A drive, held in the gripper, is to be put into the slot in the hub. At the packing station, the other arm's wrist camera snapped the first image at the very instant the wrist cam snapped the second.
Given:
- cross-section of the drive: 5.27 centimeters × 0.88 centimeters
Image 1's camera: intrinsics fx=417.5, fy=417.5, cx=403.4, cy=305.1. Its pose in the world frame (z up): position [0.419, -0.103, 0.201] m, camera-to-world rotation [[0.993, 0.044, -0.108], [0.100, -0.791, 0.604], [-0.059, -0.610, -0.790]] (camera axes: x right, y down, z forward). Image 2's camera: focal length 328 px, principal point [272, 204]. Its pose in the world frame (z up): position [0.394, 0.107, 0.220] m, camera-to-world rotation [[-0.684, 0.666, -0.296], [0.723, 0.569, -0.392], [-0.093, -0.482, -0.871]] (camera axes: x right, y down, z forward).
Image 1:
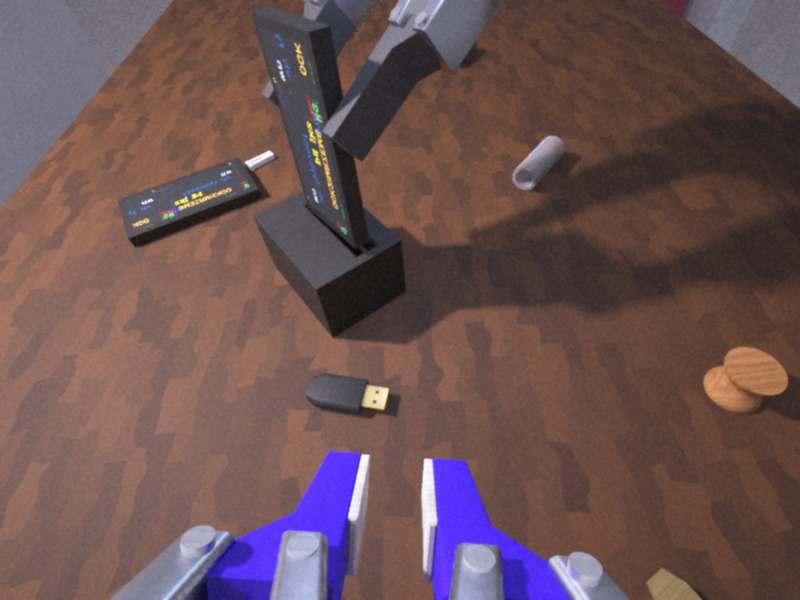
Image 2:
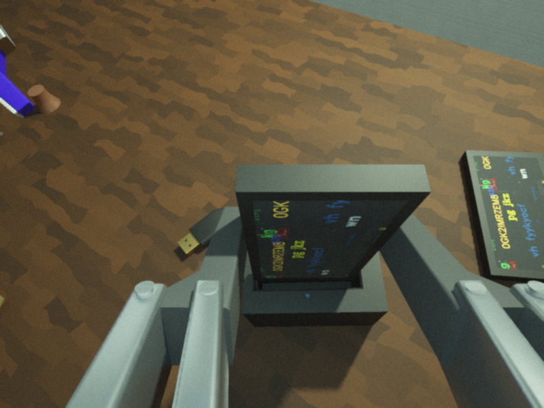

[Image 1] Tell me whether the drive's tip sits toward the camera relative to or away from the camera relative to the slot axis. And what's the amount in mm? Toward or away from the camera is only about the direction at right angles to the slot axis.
toward, 2.7 mm
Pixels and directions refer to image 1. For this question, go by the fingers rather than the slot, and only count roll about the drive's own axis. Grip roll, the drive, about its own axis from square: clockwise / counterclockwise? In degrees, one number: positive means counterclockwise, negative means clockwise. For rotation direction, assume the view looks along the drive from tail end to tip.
0
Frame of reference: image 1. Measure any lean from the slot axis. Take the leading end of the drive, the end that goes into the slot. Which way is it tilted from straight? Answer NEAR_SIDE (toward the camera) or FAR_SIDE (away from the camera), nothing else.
NEAR_SIDE
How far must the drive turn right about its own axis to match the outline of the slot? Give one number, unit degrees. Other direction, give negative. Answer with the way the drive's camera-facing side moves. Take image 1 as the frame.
0
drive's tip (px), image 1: [336, 223]
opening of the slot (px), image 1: [338, 223]
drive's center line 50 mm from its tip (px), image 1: [315, 135]
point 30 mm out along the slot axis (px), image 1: [328, 178]
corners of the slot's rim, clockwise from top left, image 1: [304, 204], [323, 195], [376, 244], [356, 256]
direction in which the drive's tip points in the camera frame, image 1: [0.08, 0.68, 0.73]
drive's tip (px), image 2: [302, 271]
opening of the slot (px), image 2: [306, 276]
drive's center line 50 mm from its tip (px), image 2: [312, 238]
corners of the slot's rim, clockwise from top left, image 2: [255, 266], [358, 263], [361, 287], [254, 289]
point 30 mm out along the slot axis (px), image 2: [306, 258]
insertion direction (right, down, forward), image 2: [0.09, 0.48, 0.87]
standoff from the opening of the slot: 2.7 mm
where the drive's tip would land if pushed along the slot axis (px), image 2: [302, 273]
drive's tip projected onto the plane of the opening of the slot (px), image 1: [337, 226]
